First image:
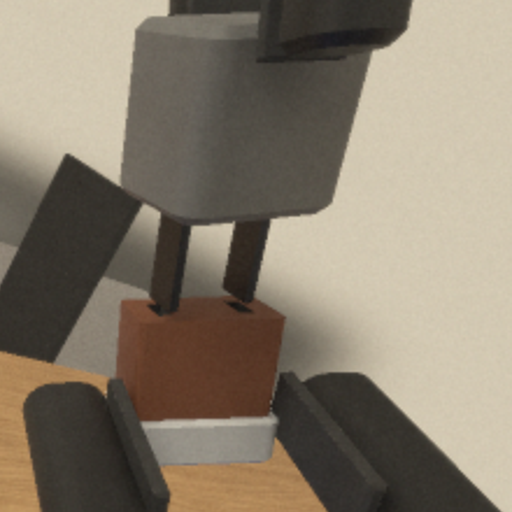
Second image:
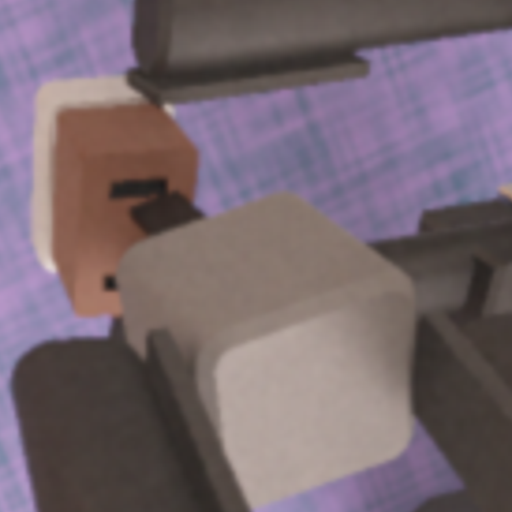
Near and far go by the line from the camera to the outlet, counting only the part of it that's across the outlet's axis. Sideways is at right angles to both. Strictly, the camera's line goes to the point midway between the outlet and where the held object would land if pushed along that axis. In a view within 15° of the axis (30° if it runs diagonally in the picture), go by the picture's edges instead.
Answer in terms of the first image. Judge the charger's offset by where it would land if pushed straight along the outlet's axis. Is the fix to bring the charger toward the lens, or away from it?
Away from the lens, 2.8 mm.

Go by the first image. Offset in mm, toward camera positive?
2.8 mm

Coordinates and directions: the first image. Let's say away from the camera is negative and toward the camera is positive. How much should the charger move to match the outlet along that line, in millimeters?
-2.8 mm

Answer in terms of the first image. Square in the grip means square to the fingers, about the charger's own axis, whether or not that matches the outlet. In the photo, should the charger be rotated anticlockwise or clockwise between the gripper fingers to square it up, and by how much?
It should be rotated 13.1° clockwise between the fingers.

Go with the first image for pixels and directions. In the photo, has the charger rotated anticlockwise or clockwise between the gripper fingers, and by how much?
It has rotated 13.1° anticlockwise between the fingers.

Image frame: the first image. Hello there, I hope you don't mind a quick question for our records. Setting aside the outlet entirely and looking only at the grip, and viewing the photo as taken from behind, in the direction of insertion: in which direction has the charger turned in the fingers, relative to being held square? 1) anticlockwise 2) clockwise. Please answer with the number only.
1

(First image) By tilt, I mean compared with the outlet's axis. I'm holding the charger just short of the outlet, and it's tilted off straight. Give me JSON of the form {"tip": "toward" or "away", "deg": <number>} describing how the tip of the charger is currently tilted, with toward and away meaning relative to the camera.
{"tip": "away", "deg": 7.6}

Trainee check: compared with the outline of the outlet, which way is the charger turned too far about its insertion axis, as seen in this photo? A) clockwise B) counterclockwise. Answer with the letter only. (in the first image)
B

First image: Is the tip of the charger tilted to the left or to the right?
The tip is tilted to the left.
